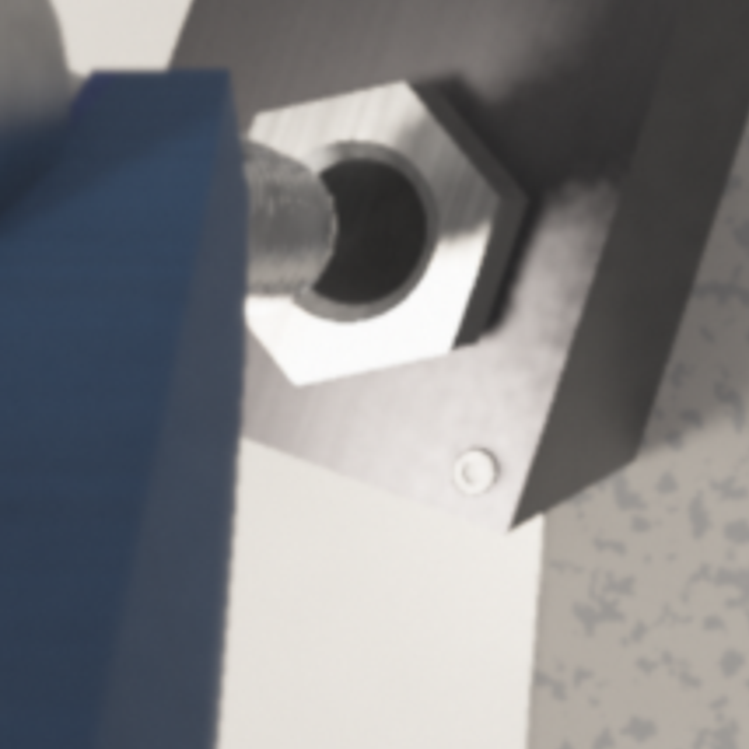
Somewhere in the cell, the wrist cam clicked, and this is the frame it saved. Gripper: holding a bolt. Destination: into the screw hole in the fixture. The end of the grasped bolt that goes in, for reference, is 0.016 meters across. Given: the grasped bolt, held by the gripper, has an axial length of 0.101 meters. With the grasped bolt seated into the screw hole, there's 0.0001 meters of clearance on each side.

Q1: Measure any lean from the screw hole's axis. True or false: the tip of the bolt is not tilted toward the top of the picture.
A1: True
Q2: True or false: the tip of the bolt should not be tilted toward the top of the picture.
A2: False
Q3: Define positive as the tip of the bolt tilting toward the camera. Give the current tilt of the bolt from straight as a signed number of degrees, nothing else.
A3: -6
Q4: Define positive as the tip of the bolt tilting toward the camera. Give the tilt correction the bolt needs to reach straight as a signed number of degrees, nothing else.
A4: 6
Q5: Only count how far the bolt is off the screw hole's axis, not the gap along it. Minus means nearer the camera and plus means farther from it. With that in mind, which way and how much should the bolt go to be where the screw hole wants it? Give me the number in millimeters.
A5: +1.8 mm
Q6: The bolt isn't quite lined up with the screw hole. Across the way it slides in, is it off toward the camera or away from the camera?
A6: toward
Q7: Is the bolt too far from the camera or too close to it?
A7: Too close to the camera, by 1.8 mm.
